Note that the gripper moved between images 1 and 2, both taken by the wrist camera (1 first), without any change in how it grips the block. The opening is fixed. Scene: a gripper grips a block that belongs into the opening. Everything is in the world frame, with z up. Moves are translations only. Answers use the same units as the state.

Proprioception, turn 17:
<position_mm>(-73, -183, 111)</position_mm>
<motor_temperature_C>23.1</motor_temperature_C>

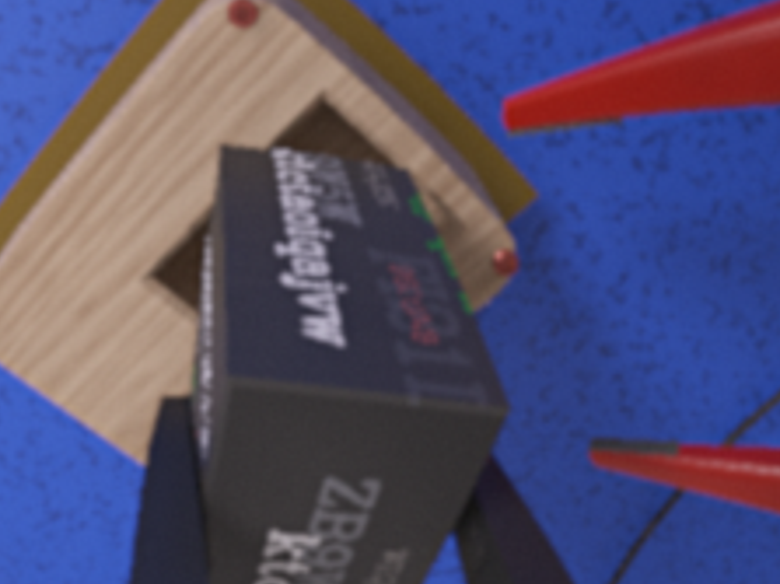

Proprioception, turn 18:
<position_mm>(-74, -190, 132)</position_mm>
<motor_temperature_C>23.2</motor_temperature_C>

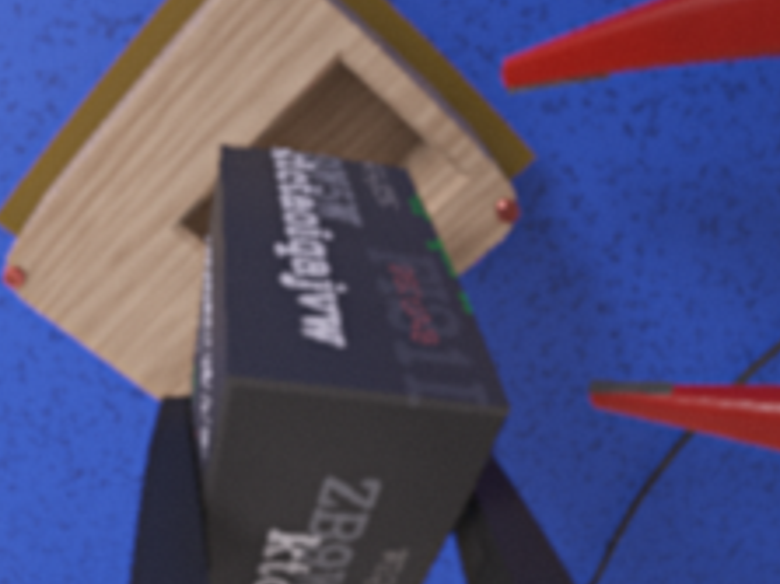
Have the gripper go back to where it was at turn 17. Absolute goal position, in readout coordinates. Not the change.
(-73, -183, 111)
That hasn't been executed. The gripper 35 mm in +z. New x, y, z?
(-74, -190, 167)
